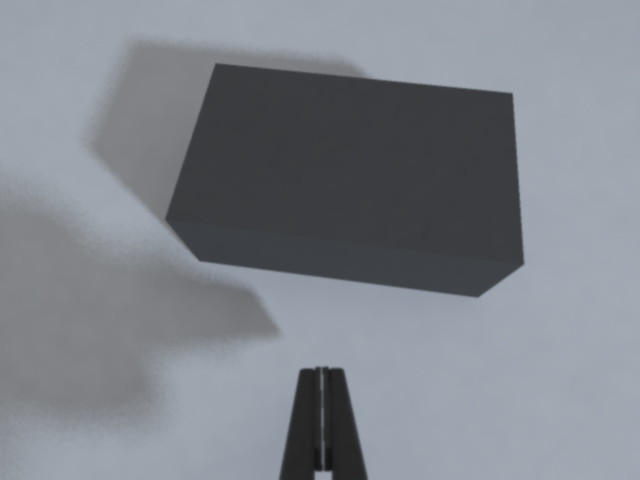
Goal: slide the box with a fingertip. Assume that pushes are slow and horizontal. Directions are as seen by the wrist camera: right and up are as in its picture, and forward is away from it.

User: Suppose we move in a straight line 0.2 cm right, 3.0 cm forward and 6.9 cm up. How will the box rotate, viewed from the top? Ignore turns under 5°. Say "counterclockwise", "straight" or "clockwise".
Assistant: clockwise

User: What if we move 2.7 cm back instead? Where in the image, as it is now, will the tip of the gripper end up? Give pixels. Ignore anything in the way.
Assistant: (322, 422)
